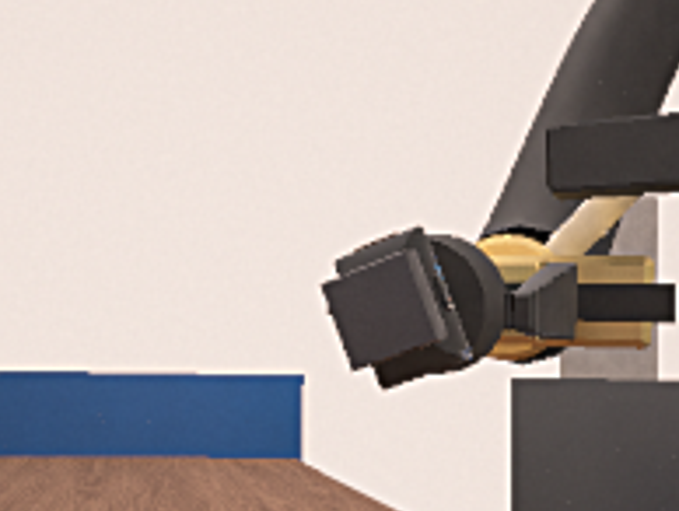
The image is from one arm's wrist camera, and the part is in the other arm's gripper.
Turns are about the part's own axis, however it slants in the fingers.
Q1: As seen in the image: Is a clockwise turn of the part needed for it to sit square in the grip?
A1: yes

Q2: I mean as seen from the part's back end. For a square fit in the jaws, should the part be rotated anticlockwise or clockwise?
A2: anticlockwise
